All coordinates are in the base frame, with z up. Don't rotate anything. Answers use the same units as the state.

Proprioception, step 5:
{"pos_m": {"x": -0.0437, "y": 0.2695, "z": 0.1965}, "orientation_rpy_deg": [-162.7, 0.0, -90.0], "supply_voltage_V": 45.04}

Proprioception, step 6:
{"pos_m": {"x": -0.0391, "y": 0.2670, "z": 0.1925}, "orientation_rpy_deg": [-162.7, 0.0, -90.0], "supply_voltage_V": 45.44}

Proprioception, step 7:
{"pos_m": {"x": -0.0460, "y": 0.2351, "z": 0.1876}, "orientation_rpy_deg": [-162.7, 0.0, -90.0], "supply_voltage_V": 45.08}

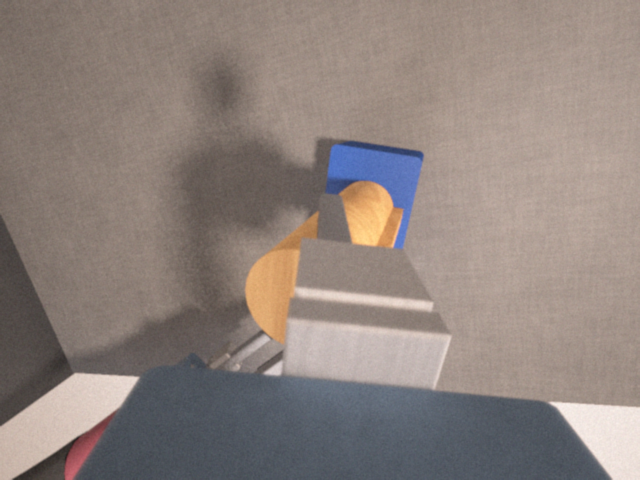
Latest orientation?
[-162.7, 0.0, -90.0]
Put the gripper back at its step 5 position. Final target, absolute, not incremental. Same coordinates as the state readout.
{"x": -0.0437, "y": 0.2695, "z": 0.1965}
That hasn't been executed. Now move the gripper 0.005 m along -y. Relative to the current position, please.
{"x": 0.0000, "y": -0.0050, "z": 0.0000}
